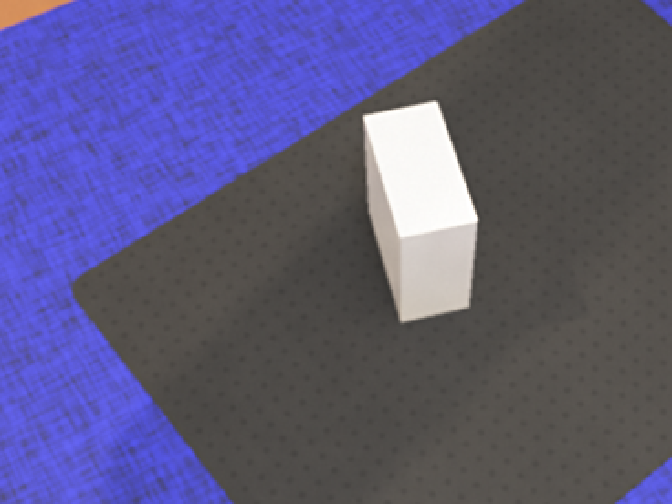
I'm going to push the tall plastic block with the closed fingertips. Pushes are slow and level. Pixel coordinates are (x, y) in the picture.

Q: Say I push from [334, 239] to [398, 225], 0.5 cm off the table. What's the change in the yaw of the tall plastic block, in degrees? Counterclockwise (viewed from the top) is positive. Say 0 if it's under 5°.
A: -21
